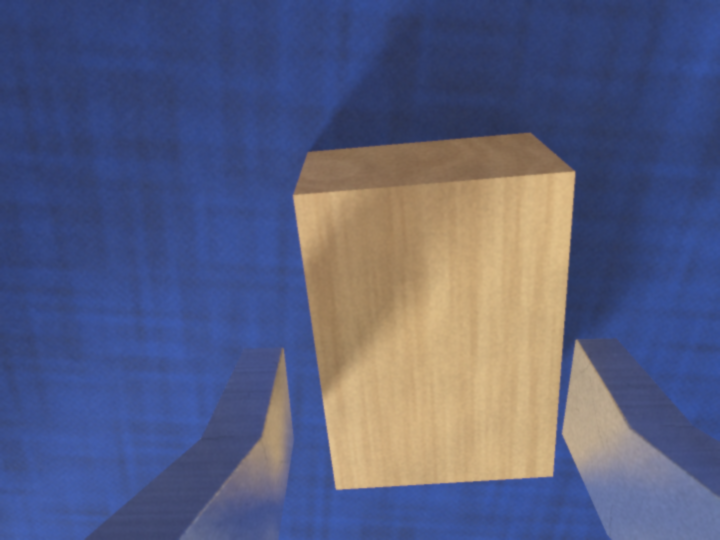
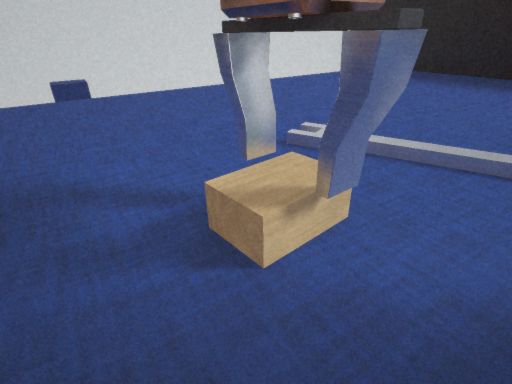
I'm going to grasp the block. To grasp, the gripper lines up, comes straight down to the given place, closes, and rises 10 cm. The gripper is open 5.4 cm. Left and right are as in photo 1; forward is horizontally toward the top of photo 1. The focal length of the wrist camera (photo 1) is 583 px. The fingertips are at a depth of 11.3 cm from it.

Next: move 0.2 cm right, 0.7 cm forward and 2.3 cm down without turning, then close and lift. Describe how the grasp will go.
It's held firmly, and lifts cleanly.

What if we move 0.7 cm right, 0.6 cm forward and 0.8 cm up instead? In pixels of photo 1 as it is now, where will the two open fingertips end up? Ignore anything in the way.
(321, 395) and (628, 387)

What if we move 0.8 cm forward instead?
(286, 360) and (575, 352)
